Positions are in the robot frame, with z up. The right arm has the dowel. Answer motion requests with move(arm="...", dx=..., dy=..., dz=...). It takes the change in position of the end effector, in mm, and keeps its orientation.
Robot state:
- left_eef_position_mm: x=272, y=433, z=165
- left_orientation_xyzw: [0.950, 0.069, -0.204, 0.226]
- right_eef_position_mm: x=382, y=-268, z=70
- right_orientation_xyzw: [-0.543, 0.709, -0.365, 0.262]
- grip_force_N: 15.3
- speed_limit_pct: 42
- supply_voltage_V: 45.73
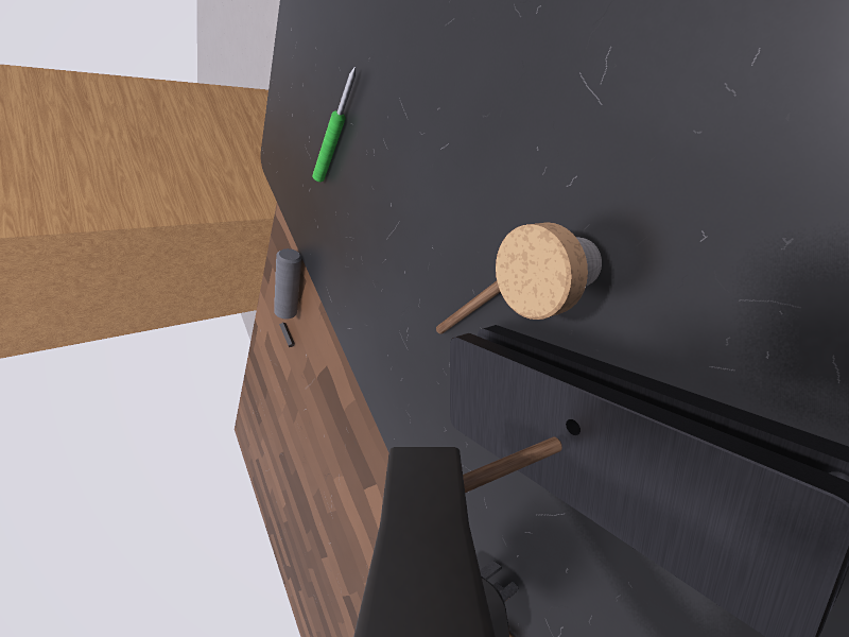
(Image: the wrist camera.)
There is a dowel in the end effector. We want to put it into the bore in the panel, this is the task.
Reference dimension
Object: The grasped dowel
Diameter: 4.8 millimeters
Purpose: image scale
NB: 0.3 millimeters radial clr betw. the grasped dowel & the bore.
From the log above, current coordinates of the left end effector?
x=272, y=433, z=165
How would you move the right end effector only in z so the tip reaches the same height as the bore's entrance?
move(arm="right", dx=0, dy=0, dz=-4)
